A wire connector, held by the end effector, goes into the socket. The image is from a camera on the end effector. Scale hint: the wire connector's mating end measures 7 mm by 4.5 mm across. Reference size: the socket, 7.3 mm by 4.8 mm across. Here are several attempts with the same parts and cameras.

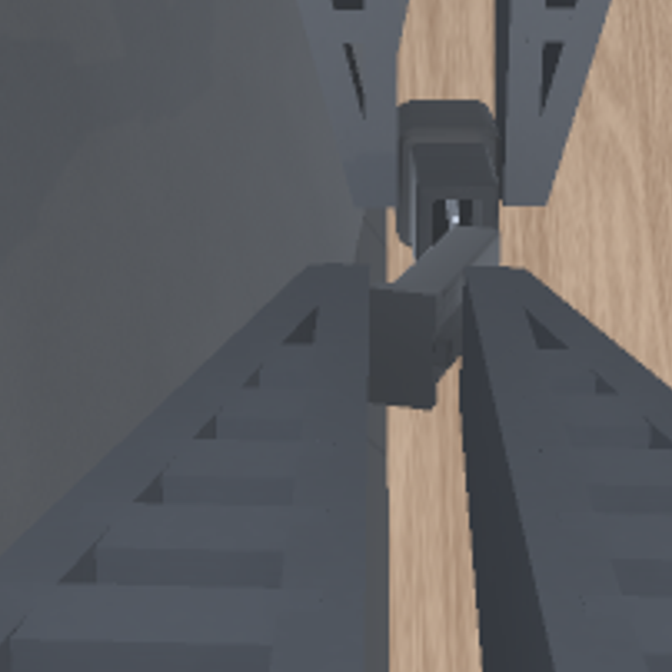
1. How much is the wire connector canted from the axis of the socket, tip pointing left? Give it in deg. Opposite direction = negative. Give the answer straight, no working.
-13.7

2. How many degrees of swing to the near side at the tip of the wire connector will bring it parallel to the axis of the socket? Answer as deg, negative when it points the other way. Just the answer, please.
13.4

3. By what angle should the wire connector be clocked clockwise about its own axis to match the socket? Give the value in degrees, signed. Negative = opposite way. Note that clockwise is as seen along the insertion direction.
-1.2

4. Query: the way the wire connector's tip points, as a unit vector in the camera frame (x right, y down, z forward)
[0.28, -0.10, 0.96]

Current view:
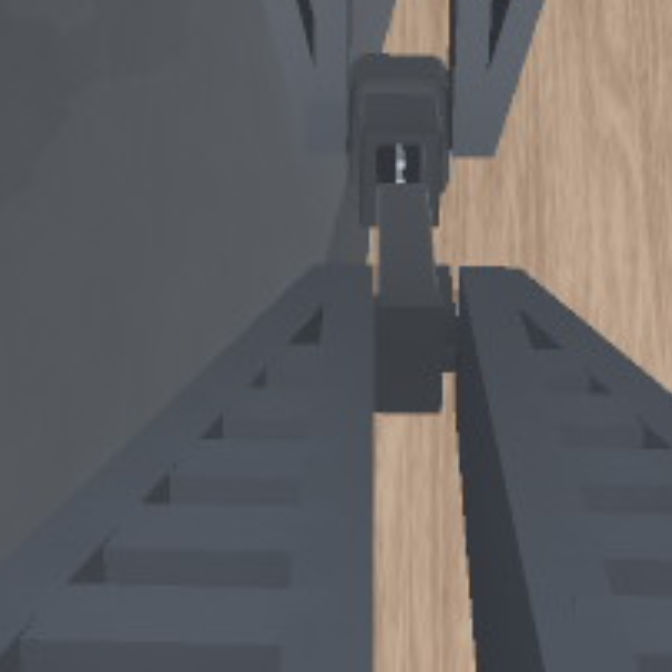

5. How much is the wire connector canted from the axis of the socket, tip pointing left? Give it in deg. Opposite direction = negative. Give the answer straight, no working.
0.0

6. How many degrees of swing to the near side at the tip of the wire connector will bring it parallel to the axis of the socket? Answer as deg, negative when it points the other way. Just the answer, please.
0.0

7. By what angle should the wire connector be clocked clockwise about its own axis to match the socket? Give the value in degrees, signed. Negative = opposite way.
0.0

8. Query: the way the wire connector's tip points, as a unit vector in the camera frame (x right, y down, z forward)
[0.02, -0.28, 0.96]

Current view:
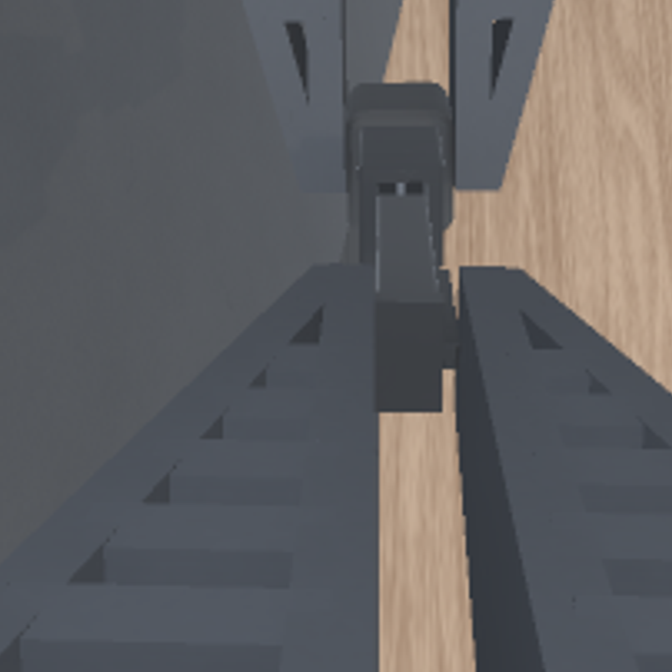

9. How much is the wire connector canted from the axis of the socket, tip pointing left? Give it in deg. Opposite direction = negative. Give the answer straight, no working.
0.2

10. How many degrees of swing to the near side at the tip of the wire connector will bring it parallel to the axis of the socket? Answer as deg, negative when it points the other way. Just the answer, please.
2.9

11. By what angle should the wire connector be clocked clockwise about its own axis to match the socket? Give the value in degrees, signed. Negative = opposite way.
-2.0

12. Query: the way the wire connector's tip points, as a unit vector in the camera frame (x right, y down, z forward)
[0.01, -0.23, 0.97]

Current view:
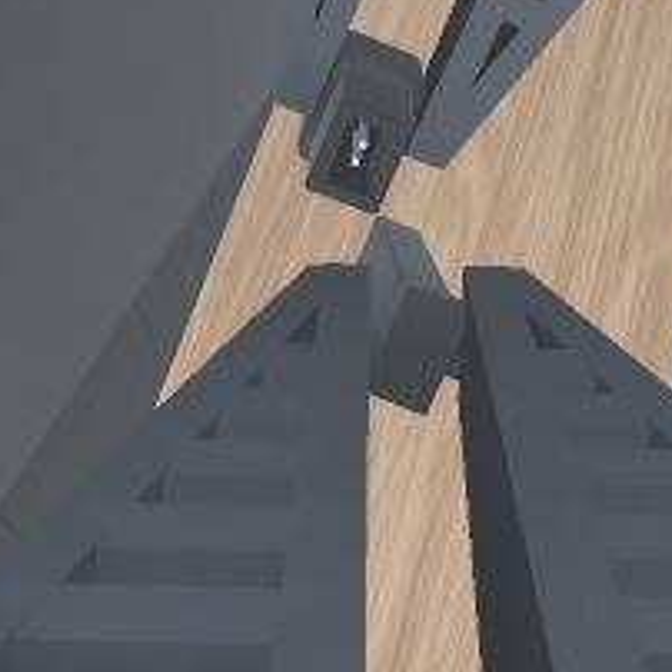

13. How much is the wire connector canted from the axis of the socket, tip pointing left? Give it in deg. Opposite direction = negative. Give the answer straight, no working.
4.6

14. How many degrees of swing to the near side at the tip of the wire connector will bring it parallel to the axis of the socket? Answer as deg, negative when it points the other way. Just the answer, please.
9.2

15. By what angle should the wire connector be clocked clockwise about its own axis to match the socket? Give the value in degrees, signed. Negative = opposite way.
-1.0

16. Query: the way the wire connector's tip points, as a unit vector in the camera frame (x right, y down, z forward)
[-0.07, -0.13, 0.99]

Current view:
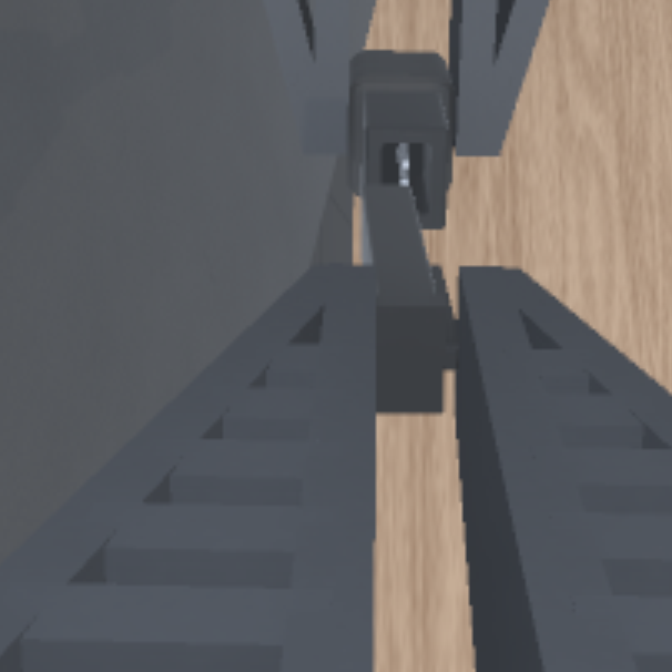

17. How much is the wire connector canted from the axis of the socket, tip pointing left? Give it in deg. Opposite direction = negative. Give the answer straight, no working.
1.9

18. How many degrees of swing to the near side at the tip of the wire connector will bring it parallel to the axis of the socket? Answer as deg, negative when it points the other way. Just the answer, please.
0.0

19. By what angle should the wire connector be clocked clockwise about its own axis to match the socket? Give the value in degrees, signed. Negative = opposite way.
0.0

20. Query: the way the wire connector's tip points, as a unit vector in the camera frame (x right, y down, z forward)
[-0.04, -0.28, 0.96]

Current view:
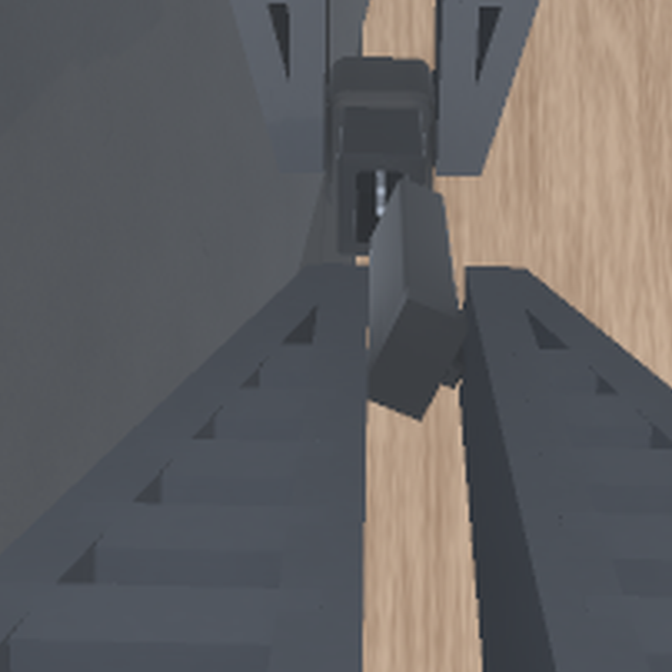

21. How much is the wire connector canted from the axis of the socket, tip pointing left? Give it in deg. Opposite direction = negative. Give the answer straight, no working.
-0.1

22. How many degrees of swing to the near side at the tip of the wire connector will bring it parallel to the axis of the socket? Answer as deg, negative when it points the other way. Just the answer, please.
4.4

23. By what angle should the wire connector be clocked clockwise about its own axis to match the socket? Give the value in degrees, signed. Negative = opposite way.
-23.4

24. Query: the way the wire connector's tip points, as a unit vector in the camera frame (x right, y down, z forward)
[0.02, -0.28, 0.96]

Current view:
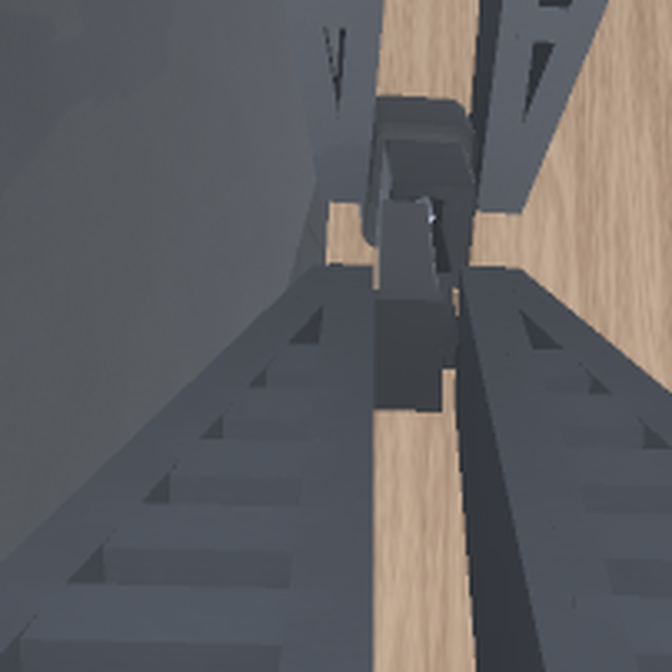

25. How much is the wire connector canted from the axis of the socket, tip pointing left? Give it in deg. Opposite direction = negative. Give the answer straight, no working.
-2.1

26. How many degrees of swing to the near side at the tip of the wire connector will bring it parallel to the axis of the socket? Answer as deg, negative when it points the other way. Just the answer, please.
4.4

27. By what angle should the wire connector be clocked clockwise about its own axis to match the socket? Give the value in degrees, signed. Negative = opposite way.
3.8

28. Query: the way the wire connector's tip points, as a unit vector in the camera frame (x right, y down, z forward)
[0.02, -0.21, 0.98]

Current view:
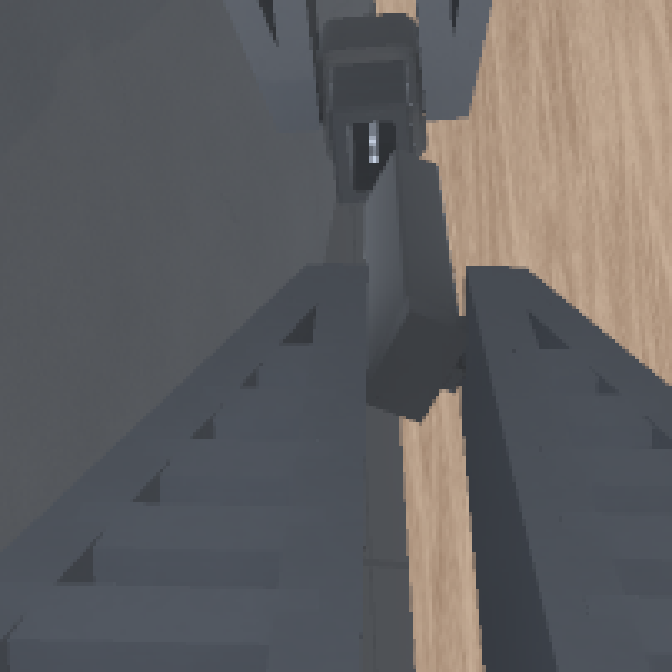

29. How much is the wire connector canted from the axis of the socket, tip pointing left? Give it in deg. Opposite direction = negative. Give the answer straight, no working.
0.8

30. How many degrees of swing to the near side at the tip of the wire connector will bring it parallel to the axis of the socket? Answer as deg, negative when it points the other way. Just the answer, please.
-1.8

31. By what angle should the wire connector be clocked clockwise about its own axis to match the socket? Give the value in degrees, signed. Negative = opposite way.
-30.0

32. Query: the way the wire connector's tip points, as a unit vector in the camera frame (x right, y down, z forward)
[-0.01, -0.41, 0.91]
